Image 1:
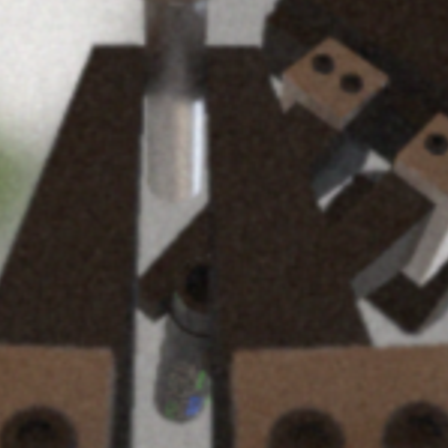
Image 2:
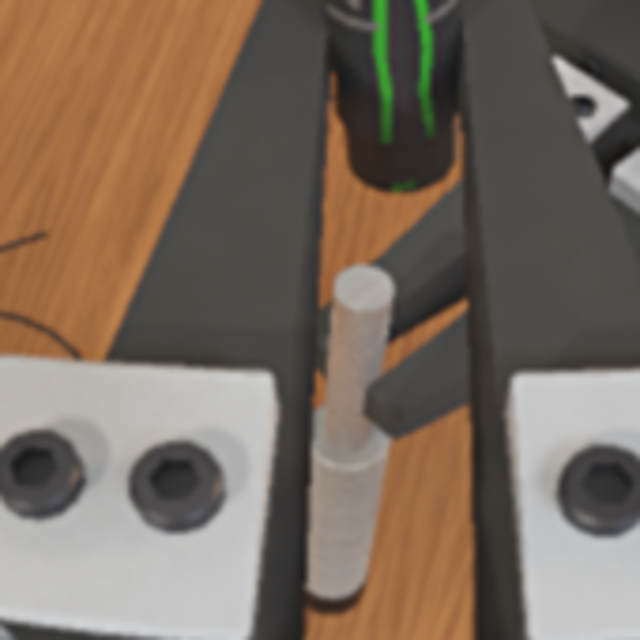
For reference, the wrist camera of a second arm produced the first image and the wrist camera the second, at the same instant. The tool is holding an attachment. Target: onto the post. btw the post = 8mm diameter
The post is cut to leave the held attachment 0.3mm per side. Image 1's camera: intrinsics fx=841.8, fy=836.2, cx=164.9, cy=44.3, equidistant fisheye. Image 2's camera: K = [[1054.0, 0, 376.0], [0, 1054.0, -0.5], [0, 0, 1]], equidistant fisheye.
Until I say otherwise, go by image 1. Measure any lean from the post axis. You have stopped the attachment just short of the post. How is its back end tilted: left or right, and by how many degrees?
Left, 4.7°

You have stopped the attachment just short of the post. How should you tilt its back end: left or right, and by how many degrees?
Right, 4.7°

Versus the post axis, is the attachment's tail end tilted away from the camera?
Yes

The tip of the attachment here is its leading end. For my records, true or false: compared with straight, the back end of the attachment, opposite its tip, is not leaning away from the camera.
False

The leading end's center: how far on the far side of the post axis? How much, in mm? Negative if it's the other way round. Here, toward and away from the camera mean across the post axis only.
+3.2

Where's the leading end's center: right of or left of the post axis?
Right

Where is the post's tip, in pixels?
(174, 182)

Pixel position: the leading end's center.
(209, 284)

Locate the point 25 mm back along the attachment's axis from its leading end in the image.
(195, 339)

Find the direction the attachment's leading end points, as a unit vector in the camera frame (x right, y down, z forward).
[0.07, -0.70, -0.72]

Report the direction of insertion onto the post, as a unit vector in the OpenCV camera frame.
[0.00, -0.78, -0.63]

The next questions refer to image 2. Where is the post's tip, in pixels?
(363, 288)

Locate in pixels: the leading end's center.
(401, 156)

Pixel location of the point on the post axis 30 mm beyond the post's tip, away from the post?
(381, 124)

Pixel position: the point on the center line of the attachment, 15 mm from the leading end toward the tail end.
(395, 50)

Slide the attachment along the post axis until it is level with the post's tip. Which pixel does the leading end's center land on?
(379, 327)

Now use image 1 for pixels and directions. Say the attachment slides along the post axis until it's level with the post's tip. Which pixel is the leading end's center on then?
(216, 167)

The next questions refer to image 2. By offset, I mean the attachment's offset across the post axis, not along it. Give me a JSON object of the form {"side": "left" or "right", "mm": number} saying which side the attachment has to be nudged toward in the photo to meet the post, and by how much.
{"side": "left", "mm": 2.7}
